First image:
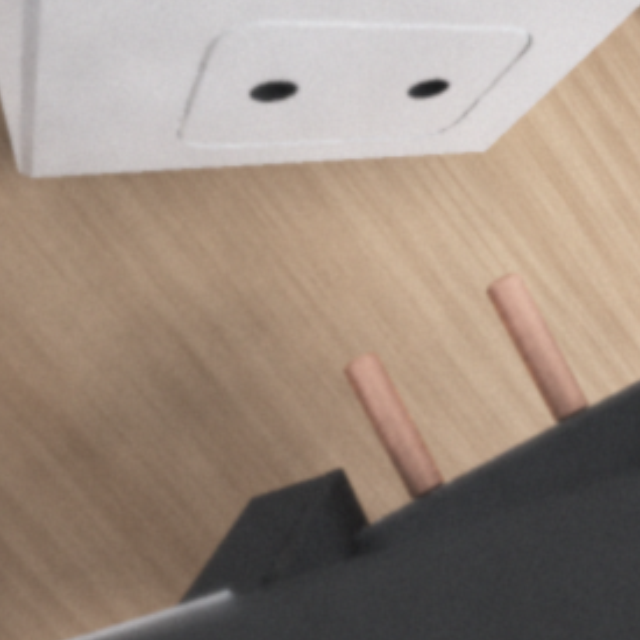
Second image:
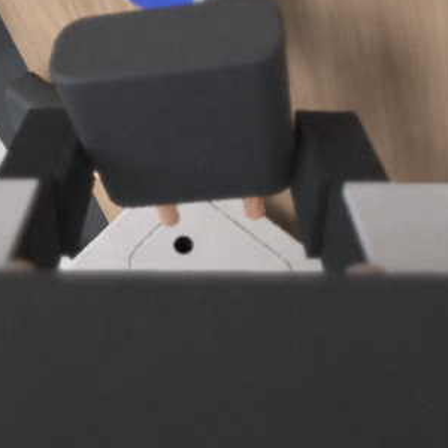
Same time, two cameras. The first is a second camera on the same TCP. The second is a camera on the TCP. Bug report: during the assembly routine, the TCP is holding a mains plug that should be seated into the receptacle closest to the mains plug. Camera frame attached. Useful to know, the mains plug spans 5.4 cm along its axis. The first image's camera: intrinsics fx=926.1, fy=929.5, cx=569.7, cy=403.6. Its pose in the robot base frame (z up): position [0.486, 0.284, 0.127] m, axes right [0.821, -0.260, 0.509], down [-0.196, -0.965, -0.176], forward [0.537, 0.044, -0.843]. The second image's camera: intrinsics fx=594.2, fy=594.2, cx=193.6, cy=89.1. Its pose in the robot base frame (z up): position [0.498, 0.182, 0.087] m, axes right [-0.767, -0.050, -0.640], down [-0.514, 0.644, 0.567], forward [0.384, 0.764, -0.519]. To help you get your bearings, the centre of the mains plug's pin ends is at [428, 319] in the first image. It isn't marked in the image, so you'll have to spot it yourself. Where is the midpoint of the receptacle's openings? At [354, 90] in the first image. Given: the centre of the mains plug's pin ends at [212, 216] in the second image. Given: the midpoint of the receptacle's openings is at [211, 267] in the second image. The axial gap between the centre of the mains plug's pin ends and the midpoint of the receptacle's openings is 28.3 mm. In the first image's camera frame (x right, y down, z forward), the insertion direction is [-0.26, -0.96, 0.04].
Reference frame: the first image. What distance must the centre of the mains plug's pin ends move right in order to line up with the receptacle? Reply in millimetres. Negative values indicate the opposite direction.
-1.5

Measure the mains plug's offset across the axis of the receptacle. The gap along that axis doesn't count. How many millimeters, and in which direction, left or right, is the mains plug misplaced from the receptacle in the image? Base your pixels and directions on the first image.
1.5 mm, right

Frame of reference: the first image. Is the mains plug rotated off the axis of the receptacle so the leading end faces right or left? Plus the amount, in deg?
Left, 13°

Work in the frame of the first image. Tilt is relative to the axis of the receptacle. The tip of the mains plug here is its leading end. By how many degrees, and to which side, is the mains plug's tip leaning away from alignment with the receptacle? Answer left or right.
13 degrees, left

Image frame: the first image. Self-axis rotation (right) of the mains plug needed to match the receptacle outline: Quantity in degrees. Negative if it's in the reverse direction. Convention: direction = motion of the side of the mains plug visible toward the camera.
40
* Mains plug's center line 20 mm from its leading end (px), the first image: [511, 474]
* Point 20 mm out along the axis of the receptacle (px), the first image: [398, 255]
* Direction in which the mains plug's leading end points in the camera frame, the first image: [-0.47, -0.88, -0.01]
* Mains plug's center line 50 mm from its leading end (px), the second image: [168, 51]
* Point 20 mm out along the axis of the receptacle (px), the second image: [217, 232]
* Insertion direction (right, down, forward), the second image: [-0.05, 0.64, 0.76]
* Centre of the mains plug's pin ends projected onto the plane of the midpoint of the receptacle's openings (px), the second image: [204, 268]
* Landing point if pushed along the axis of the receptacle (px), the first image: [367, 84]
